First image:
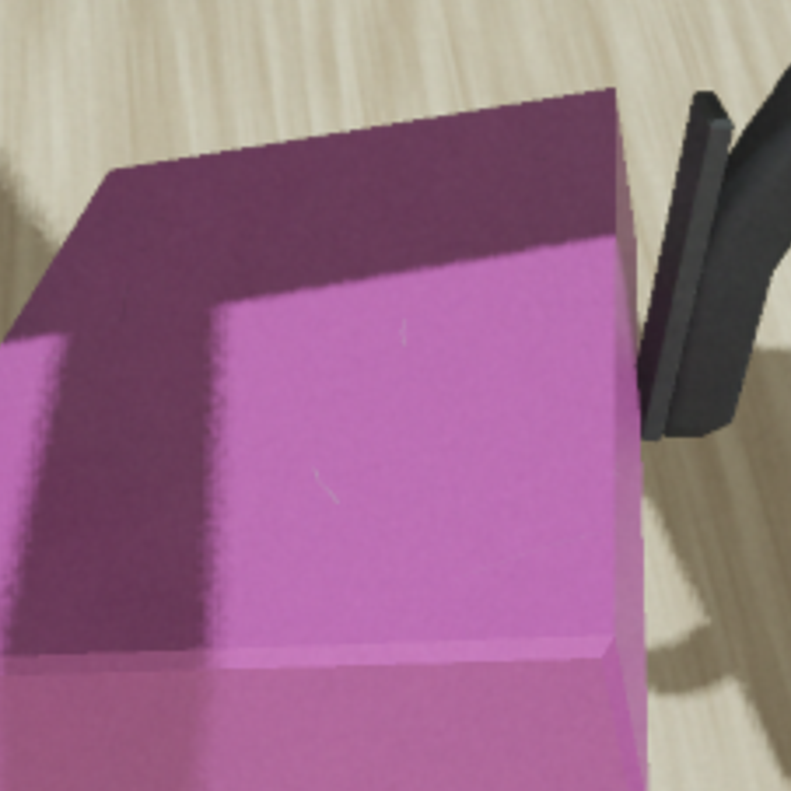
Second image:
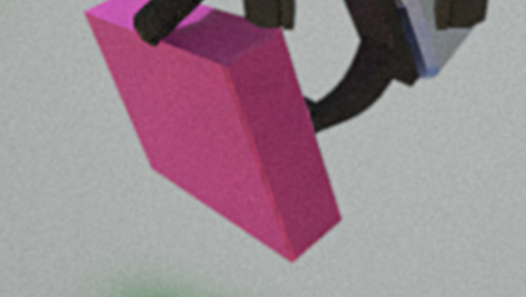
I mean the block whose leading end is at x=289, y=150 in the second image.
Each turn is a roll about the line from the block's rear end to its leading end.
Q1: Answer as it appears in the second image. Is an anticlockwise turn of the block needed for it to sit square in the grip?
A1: Yes
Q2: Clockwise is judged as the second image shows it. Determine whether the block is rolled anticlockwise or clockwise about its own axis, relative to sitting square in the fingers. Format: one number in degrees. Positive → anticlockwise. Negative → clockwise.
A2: -16
